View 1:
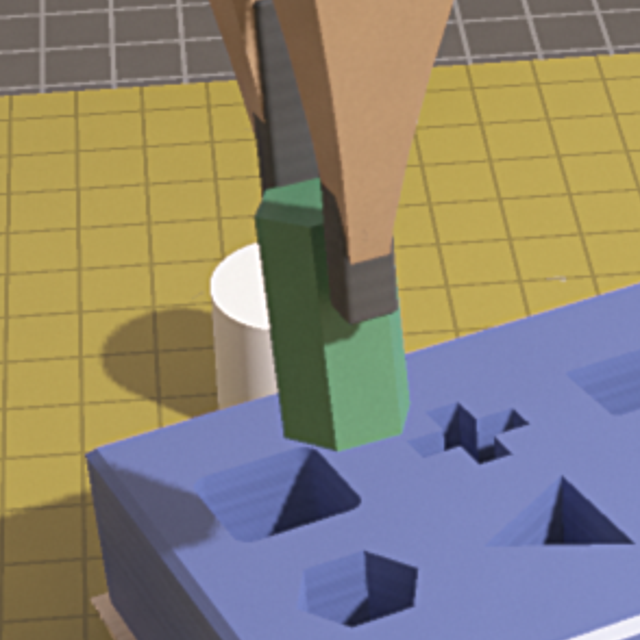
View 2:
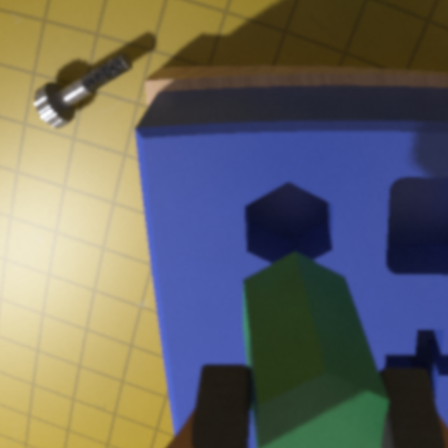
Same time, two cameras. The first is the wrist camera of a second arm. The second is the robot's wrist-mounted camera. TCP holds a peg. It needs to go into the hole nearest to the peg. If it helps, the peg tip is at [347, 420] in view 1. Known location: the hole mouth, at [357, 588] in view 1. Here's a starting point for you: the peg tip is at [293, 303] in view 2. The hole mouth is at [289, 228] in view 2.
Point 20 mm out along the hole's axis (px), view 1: [347, 474]
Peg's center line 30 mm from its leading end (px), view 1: [323, 220]
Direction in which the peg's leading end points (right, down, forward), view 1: [0.12, 0.85, 0.51]
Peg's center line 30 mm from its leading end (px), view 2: [318, 418]
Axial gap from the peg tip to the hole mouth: 28.4 mm
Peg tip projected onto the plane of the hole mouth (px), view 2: [290, 232]
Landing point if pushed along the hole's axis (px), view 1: [362, 585]

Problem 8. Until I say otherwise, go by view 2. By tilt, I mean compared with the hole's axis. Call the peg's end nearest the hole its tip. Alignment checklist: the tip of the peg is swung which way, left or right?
left

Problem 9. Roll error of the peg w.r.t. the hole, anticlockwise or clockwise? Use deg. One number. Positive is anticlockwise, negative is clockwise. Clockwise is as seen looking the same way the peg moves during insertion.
-3

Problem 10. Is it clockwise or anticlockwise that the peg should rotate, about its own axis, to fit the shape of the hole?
Anticlockwise

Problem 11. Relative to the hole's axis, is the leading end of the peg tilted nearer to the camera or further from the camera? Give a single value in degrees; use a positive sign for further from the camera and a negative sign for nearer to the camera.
-1

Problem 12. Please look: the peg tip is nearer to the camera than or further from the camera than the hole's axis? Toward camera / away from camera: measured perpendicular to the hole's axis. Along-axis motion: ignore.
Further

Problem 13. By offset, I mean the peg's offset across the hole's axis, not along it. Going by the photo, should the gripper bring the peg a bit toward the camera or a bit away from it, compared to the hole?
A bit toward the camera, 0.9 mm.

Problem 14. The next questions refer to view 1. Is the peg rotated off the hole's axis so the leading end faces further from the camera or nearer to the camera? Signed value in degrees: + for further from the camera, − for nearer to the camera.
-5

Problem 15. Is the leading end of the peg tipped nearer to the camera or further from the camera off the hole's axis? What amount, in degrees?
Nearer, 5°
